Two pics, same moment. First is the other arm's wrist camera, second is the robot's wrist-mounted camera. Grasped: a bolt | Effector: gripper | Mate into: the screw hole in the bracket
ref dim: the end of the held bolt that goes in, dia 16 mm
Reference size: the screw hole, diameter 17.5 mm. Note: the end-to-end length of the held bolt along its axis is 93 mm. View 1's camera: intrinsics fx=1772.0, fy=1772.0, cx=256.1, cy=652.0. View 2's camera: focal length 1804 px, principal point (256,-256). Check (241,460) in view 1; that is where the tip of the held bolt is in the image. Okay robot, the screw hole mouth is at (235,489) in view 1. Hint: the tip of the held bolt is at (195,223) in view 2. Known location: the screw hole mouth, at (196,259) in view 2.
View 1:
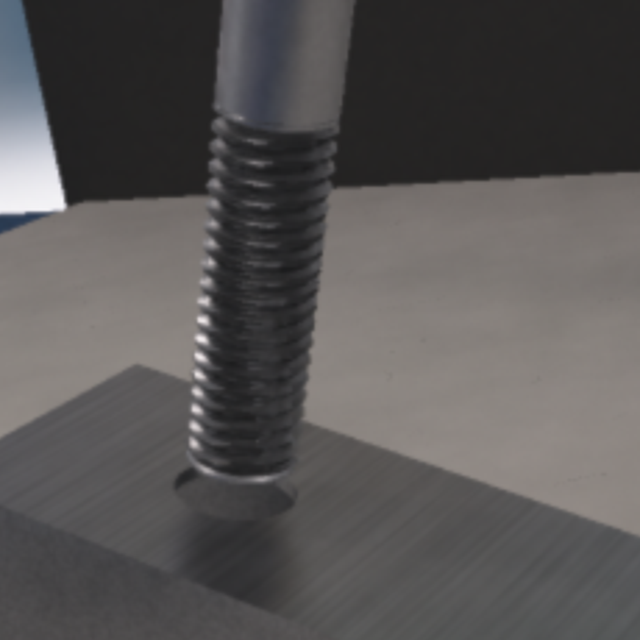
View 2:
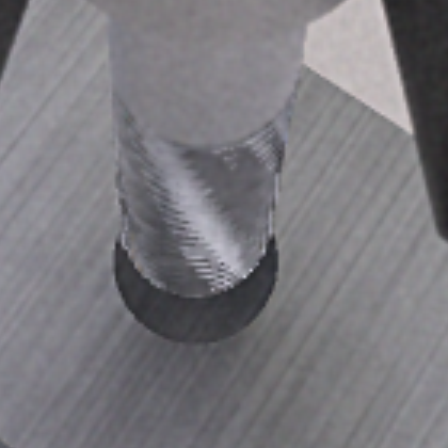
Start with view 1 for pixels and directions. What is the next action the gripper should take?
Move the bolt 2.2 mm away from the viewer. Then guide it straight in.
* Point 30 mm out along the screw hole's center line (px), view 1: (254,288)
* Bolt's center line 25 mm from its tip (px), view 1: (259,289)
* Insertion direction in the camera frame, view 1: [-0.09, 0.83, 0.55]
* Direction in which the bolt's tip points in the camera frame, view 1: [-0.10, 0.83, 0.55]
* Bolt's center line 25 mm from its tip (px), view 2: (199,146)
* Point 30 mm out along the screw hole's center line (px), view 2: (204,173)
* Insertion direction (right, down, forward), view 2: [-0.05, 0.51, 0.86]
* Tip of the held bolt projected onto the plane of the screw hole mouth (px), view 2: (194,238)
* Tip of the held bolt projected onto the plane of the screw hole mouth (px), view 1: (238,497)

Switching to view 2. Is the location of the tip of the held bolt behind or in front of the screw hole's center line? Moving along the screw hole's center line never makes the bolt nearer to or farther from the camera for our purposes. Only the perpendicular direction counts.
Behind

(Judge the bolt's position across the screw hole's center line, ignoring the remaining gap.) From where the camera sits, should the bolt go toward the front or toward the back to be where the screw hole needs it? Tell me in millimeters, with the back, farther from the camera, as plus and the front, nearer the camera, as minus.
-2.2 mm

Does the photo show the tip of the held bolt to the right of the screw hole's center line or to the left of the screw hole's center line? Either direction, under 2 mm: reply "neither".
neither
